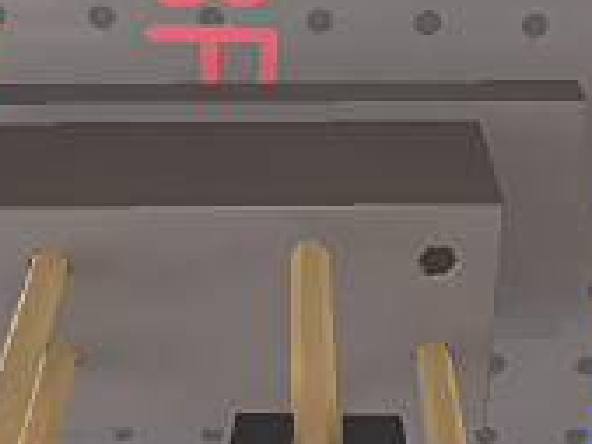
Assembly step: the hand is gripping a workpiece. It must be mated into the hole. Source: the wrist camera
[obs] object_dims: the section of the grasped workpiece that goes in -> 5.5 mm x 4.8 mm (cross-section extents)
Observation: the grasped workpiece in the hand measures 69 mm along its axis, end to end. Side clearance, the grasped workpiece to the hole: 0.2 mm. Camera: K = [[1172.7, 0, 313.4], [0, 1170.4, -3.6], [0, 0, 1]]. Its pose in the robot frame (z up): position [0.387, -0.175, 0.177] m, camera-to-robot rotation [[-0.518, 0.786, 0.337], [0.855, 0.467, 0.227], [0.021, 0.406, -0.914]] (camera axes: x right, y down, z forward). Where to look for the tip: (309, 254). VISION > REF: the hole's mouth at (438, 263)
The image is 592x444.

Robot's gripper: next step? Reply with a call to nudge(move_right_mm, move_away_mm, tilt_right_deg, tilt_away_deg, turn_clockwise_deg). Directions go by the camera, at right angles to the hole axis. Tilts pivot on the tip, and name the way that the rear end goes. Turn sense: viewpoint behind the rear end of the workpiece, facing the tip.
nudge(18.7, 7.2, 0, 0, 0)
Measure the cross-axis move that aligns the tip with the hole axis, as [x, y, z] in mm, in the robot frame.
[-5.7, 19.2, 0.0]
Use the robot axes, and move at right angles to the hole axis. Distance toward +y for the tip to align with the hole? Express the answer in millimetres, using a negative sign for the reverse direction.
19.2
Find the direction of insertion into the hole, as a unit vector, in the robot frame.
[0.00, 0.00, -1.00]
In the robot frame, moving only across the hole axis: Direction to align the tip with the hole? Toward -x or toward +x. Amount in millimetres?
-x, 5.7 mm
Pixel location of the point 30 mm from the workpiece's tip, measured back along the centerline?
(314, 403)
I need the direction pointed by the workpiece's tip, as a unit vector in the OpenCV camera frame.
[-0.02, -0.41, 0.91]
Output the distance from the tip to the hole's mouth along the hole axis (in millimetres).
4.2 mm
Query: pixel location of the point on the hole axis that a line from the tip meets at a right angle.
(441, 280)
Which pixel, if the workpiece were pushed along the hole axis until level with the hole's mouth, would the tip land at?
(309, 237)
